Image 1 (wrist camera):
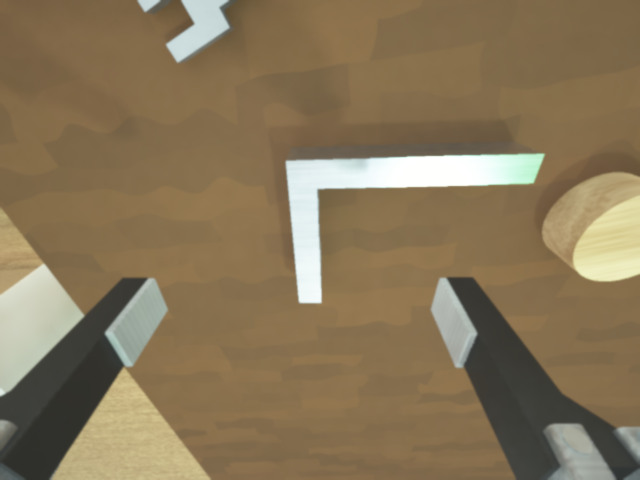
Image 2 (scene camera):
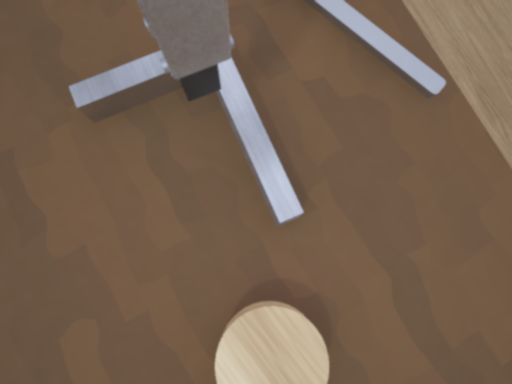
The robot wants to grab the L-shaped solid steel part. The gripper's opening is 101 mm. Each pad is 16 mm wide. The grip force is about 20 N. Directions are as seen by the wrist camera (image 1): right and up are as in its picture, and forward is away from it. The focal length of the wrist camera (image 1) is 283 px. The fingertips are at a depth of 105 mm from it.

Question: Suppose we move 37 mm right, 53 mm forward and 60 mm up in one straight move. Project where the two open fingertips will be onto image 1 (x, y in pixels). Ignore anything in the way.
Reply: (280, 169) and (462, 167)

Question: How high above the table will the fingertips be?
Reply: 20 mm

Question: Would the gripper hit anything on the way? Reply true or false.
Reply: true

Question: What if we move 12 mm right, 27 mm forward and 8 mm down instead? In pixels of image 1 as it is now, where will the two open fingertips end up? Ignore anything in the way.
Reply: (220, 299) and (438, 299)

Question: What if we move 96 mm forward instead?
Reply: (237, 268) and (379, 268)

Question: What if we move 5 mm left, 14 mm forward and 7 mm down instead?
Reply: (169, 304) and (409, 304)
